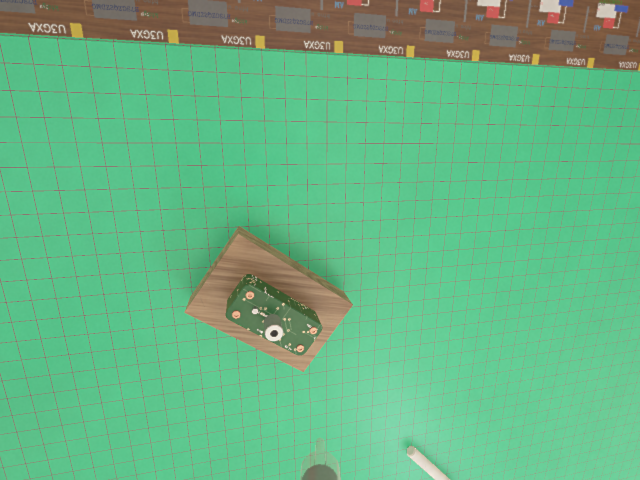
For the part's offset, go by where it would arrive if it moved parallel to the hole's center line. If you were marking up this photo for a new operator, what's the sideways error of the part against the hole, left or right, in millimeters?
Right, 9.8 mm

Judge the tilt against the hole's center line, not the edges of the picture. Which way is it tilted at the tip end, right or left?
right

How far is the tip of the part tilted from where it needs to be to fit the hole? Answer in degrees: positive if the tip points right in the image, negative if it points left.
+9°

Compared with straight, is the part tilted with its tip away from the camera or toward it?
It's tilted with its tip away from the camera.

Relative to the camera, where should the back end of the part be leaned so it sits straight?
Away from the camera

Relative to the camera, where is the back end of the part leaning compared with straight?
Toward the camera

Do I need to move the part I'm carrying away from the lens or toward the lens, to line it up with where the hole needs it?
I need to move it toward the lens.

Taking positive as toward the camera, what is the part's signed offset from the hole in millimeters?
-9.8 mm

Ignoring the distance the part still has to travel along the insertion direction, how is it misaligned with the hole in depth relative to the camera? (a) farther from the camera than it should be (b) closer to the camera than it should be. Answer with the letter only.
a
